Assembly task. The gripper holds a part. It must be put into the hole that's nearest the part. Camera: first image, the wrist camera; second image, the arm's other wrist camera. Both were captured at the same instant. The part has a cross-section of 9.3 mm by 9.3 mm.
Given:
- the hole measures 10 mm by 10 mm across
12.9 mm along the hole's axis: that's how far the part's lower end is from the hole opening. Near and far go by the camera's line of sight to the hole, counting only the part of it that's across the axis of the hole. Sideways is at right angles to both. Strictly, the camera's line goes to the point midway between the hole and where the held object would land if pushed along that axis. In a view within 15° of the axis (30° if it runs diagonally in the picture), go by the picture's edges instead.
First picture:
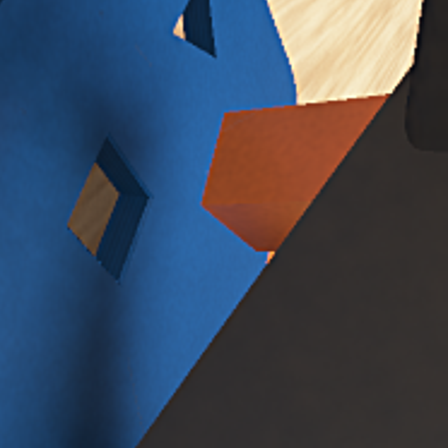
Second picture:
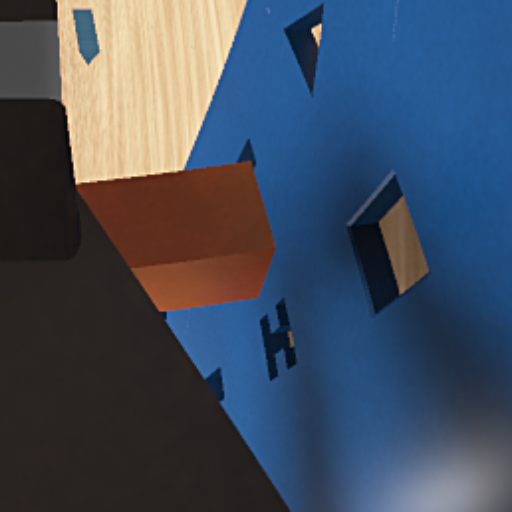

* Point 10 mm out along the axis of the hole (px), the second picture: (296, 258)
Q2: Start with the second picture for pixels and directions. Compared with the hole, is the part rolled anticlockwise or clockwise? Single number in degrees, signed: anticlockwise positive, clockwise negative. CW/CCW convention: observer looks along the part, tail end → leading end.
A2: 6
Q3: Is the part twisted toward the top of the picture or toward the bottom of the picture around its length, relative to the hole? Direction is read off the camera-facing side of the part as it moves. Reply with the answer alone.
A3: Up
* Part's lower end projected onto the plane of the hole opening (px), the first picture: (121, 173)
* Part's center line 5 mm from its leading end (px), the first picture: (288, 180)
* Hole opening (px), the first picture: (113, 210)
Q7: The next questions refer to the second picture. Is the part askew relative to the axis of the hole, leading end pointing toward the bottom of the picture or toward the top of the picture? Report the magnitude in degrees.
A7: 4° up
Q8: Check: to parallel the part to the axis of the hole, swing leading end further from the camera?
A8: Yes
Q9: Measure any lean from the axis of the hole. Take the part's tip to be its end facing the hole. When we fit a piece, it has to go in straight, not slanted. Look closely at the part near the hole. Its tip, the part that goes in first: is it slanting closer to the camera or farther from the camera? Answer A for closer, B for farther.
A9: A
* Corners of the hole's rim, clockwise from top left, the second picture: (392, 173), (426, 271), (372, 314), (347, 226)
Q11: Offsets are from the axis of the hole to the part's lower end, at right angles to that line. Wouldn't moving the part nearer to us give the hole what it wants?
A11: Yes
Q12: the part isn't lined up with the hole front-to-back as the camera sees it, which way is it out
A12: back, away from the camera
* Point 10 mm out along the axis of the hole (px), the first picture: (204, 221)
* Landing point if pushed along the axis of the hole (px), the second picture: (368, 219)
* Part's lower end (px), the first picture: (240, 183)
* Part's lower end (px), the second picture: (255, 231)
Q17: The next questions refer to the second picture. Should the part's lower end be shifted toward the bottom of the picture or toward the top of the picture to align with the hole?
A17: Down
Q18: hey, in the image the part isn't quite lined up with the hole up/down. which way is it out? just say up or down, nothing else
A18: up
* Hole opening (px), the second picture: (383, 246)
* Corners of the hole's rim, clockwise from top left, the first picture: (109, 136), (151, 197), (121, 282), (69, 225)
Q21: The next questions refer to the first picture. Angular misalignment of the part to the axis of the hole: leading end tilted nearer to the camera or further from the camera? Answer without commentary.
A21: Further
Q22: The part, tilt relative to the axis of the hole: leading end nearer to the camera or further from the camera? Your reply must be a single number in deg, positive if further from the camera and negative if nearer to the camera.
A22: 8
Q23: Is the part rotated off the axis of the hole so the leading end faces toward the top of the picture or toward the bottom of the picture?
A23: Down
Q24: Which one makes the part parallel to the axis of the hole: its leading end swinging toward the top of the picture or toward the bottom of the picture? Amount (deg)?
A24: 6° up
